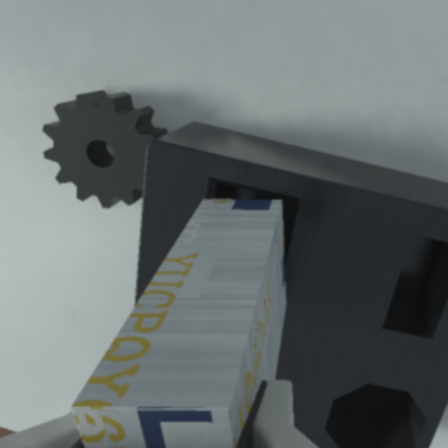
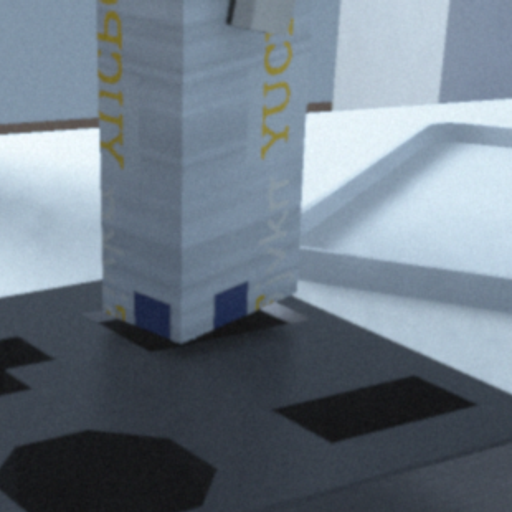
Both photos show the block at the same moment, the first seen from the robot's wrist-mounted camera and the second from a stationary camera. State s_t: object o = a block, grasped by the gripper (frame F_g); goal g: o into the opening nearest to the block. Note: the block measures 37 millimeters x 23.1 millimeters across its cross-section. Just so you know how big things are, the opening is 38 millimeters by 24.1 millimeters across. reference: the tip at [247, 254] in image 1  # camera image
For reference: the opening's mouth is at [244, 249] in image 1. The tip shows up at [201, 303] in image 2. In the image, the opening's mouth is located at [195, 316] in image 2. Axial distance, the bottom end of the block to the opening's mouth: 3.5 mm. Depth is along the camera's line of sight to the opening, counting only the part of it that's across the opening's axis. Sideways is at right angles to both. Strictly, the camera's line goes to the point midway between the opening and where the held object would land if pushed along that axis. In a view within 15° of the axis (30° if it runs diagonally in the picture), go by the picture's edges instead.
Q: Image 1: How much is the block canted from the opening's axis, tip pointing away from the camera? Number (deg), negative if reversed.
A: -3
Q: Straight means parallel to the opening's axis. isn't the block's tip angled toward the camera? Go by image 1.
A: yes
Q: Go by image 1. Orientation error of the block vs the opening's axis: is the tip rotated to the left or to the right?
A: left
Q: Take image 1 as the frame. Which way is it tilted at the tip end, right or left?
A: left
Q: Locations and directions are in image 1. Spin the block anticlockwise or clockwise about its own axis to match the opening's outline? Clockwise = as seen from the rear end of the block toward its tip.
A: clockwise
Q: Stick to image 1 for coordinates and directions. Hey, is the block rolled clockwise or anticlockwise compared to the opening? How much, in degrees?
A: anticlockwise, 12 degrees
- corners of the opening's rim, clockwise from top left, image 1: [214, 184], [292, 202], [270, 307], [199, 291]
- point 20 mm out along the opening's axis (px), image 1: [229, 277]
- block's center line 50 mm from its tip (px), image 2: [204, 70]
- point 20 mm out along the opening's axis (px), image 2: [199, 226]
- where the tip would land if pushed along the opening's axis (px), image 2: [200, 318]
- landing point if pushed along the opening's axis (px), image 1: [249, 250]
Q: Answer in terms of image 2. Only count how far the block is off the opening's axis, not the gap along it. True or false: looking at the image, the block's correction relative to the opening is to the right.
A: False
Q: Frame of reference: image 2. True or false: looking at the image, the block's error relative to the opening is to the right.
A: True
